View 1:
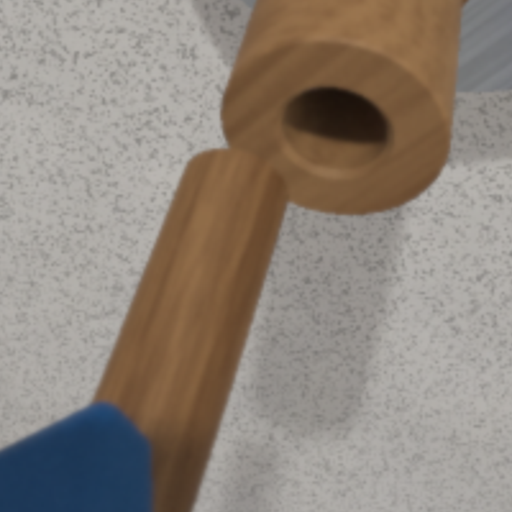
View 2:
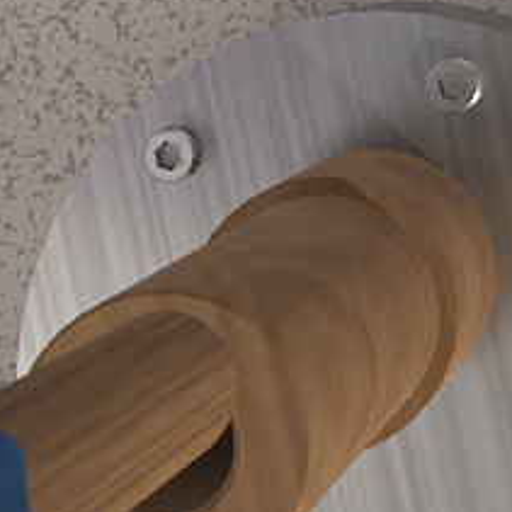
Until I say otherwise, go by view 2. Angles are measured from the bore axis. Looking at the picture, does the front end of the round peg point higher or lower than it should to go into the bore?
lower
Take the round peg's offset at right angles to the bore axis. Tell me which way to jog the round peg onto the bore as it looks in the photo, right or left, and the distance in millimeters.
Left, 4 millimeters
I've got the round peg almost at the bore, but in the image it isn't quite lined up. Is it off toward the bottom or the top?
top
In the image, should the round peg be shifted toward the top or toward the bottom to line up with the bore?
Toward the bottom
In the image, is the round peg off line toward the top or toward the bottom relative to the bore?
Toward the top
